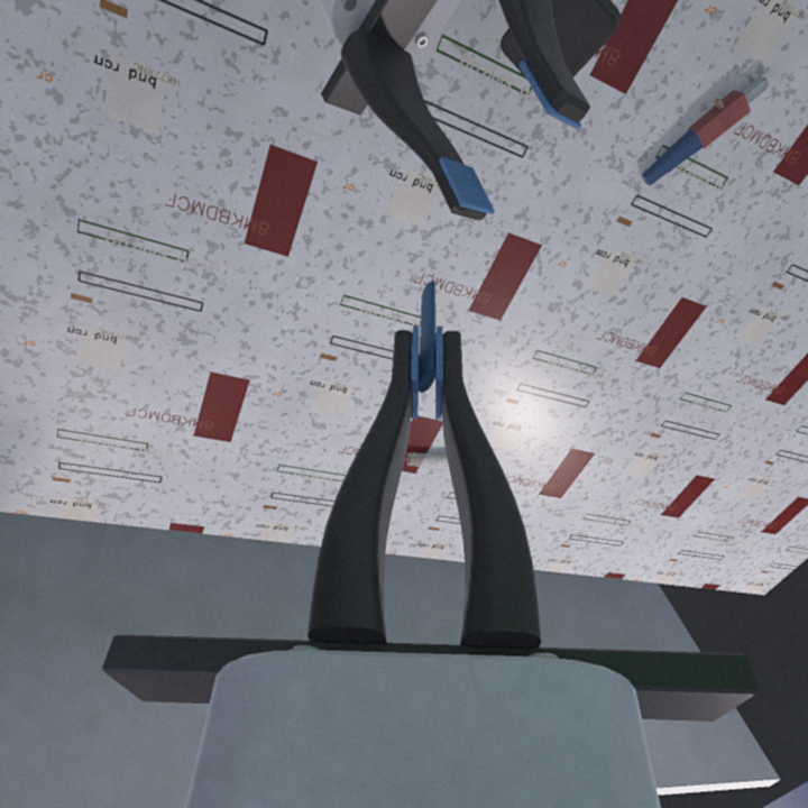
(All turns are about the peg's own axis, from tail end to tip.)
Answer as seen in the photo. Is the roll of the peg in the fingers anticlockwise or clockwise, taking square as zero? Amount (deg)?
24° clockwise

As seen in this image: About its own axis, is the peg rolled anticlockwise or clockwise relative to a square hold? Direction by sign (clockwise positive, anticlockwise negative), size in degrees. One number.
+24

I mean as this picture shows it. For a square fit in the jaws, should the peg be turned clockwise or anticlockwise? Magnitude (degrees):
24° anticlockwise

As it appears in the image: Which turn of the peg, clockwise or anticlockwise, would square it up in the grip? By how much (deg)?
24° anticlockwise
